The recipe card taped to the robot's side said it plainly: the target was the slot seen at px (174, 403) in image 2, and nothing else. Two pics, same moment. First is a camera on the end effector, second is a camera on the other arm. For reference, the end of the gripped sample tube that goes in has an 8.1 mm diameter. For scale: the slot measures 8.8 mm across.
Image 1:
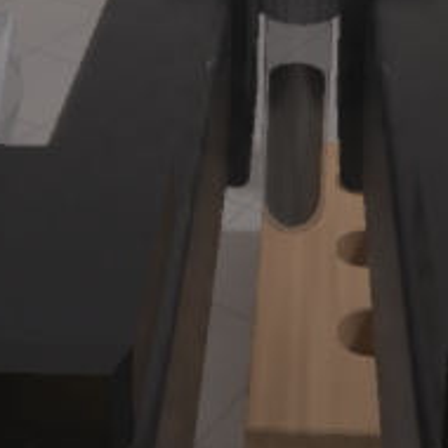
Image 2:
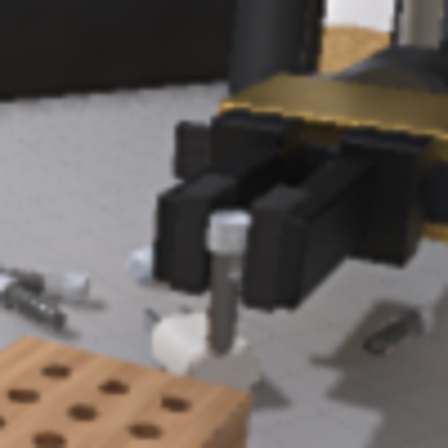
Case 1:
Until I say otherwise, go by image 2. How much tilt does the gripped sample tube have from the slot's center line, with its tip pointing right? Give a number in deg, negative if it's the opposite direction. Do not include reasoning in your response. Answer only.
0.5

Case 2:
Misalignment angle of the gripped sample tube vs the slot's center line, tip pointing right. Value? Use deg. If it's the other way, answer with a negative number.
0.5

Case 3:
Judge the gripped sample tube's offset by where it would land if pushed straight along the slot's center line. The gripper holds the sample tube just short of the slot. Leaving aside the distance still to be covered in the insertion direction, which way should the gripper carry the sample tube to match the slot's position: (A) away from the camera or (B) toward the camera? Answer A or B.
A

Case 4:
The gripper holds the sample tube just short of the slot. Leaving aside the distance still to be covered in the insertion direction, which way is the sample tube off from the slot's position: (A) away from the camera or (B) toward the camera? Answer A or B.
B

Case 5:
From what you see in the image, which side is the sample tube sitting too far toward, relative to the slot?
The right
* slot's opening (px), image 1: (370, 330)
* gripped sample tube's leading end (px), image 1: (291, 228)
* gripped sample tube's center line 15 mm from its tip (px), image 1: (295, 117)
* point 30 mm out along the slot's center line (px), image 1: (379, 116)
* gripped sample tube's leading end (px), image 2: (219, 357)
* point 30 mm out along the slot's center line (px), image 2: (183, 296)
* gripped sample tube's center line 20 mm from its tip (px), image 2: (225, 283)
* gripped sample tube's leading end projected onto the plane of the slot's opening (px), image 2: (213, 411)
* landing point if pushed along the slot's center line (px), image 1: (288, 335)
